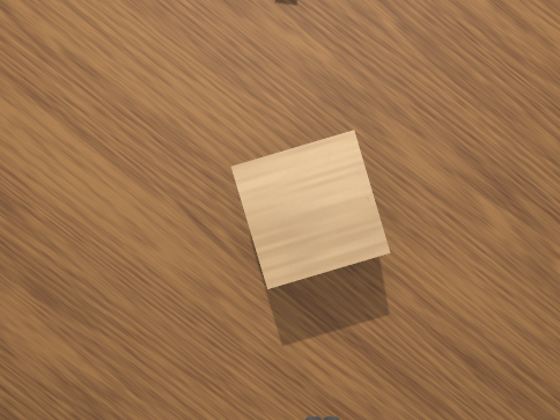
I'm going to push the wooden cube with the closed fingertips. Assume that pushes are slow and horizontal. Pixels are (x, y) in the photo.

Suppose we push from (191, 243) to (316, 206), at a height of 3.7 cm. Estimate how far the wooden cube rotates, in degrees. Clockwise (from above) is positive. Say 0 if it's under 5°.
0
